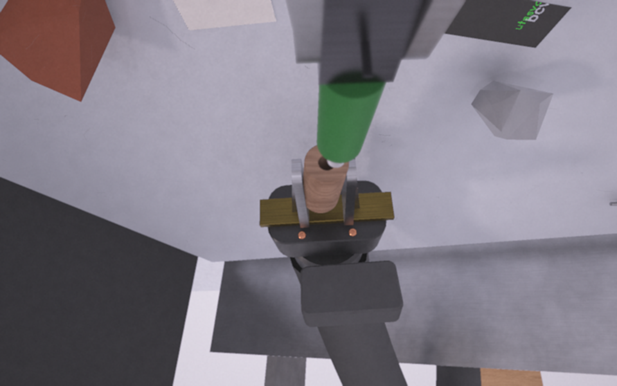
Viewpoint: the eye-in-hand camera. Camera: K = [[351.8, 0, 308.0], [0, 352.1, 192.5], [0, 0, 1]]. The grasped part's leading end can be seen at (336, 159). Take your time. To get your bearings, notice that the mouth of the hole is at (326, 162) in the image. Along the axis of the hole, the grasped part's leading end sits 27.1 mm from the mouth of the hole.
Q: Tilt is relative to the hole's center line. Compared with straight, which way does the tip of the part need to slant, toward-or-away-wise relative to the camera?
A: Toward the camera
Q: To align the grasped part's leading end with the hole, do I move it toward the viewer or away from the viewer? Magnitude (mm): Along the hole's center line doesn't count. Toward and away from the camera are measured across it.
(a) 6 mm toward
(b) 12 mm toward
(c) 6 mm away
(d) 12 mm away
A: d
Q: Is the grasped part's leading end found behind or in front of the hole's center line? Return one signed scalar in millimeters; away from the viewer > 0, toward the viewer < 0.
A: -12
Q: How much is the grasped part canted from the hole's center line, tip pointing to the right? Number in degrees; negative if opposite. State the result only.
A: 1.0
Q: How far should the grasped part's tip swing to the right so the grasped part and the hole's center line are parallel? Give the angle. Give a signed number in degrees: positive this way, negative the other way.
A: -1.0
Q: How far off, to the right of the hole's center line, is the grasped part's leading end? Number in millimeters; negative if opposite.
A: 4
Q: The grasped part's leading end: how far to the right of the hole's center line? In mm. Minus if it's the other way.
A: 4
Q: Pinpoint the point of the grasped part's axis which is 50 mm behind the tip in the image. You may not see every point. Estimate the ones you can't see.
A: (349, 94)
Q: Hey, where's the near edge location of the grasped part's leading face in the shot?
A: (334, 167)
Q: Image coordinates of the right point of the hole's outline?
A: (335, 164)
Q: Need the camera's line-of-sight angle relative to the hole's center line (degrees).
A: 28.4°
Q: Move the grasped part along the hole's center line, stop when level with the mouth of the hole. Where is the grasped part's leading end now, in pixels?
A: (329, 186)
